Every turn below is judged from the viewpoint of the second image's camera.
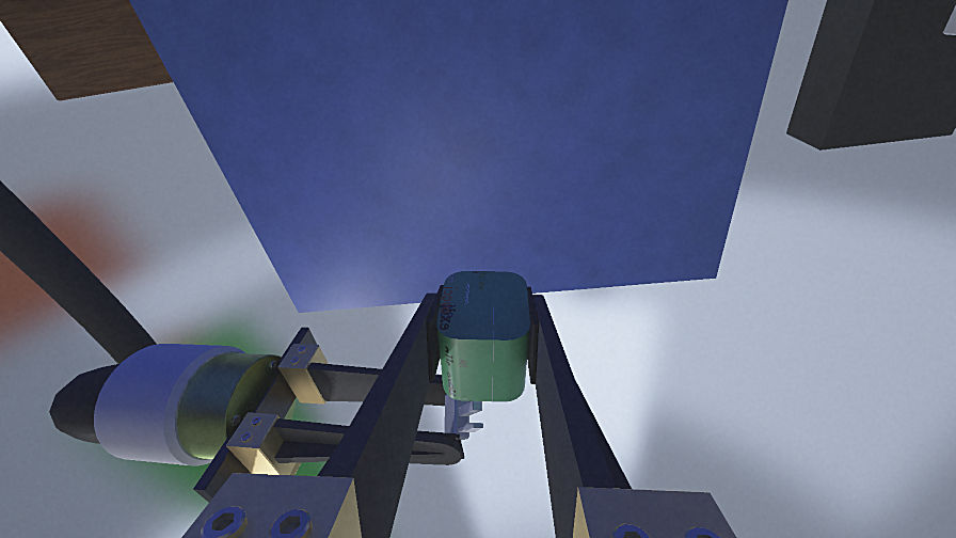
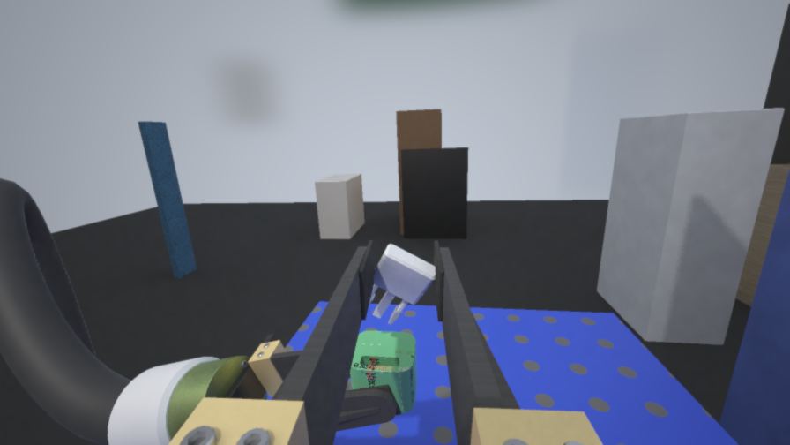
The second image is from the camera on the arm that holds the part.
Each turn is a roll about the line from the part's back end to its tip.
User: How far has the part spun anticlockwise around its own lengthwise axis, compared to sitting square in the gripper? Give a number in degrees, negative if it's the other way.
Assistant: -17
